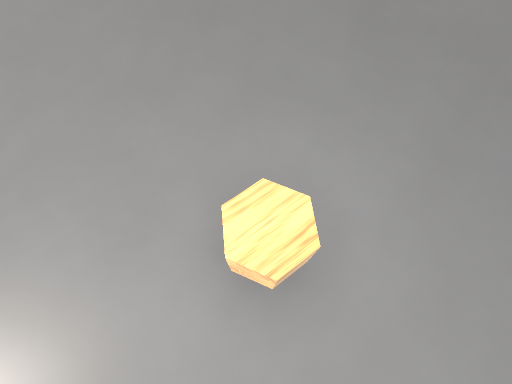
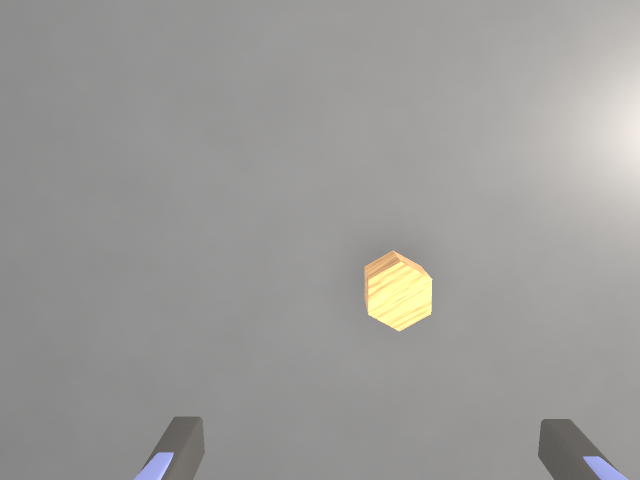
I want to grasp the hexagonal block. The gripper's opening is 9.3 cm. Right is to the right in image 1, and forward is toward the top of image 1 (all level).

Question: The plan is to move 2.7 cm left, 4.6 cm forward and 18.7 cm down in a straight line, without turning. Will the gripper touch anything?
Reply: No
